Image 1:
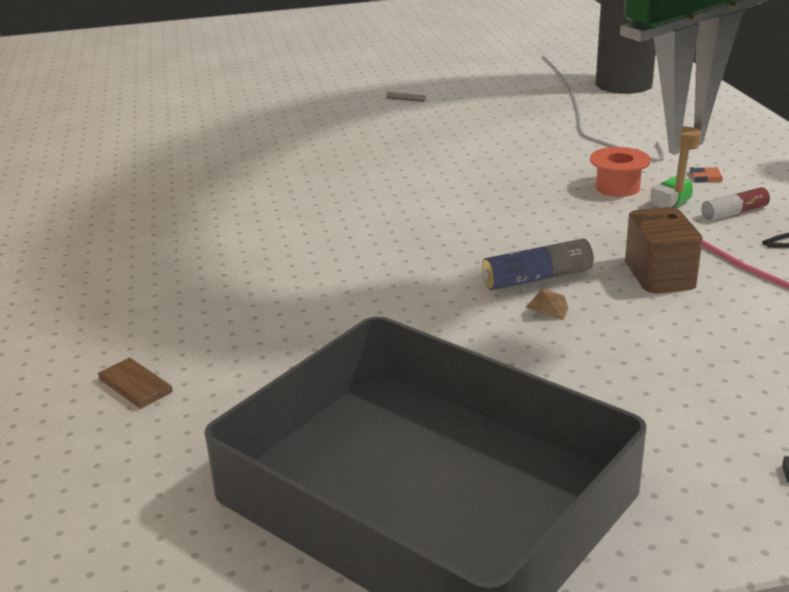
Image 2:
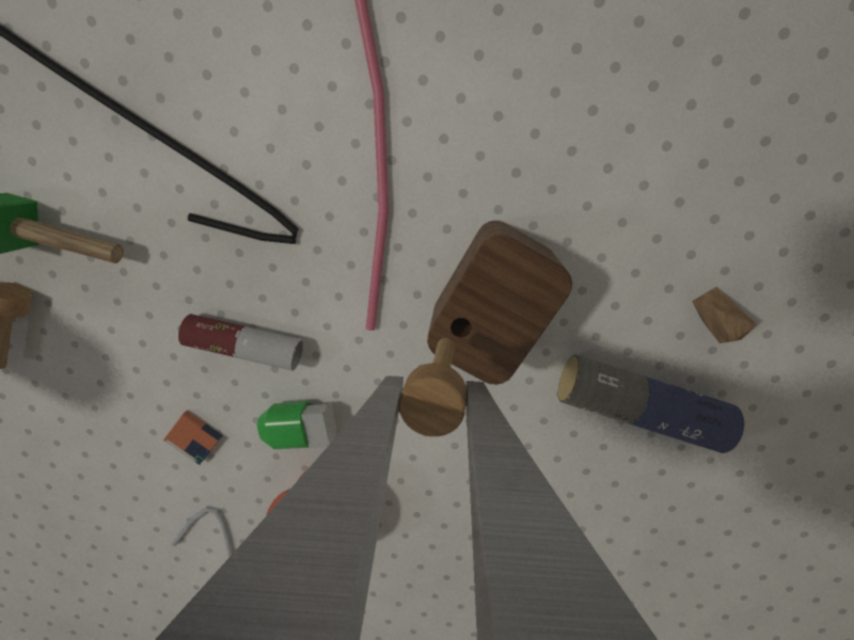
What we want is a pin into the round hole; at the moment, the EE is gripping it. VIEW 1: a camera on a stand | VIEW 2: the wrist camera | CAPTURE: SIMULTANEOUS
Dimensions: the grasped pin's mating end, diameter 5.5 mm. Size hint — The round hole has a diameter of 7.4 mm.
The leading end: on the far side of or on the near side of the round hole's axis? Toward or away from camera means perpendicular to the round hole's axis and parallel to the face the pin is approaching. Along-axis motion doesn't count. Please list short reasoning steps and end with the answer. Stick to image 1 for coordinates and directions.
Image 1: leading end at (678, 190), round hole at (671, 216)
Image 2: leading end at (445, 346), round hole at (461, 327)
Let g be the gap along the axis, d the offset away from image 1's camera, and s the offset to the right in image 1
s ≈ 2.6 mm
In image 1 it looks 16.4 mm out along the axis: 0.9 g + 0.43 d = 16.4
In image 2 it looks -4.6 mm across the axis (right is positive): -0.77 d - 0.64 s = -4.6
Solving: g = 16.4 mm, d = 3.8 mm
Answer: Far side
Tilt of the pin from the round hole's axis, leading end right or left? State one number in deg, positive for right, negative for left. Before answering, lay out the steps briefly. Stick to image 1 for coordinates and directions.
Leading end at (678, 190)
30 mm back along its center line: (685, 146)
If it were straight, that would be at (683, 146)
The difference has a component of 1.3 px right
At about 1.67 px/mm, that's 1.3 / 1.67 = 0.8 mm
Its back end leans asin(0.8 / 30) = 2° that way, so its leading end points left
Answer: -2
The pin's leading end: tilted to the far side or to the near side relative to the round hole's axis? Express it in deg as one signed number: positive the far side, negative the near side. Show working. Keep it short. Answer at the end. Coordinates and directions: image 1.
Leading end at (678, 190)
30 mm back along its center line: (685, 146)
If it were straight, that would be at (683, 146)
The difference has a component of 0.6 px to the far side
At about 0.6 px/mm, that's 0.6 / 0.6 = 1.0 mm
Its back end leans asin(1.0 / 30) = 2° that way, so its leading end points to the near side
Answer: -2
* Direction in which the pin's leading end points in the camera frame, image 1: [0.01, 0.88, 0.48]
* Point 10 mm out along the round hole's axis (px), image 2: (460, 338)
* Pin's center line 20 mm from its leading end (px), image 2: (439, 373)
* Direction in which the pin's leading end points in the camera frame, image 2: [0.13, -0.33, 0.93]
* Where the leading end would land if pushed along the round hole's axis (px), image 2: (448, 328)
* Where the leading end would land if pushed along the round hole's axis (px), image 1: (676, 214)
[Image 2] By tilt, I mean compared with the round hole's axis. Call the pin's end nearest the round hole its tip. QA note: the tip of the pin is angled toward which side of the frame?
Right
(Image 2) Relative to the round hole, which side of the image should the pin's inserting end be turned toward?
Left
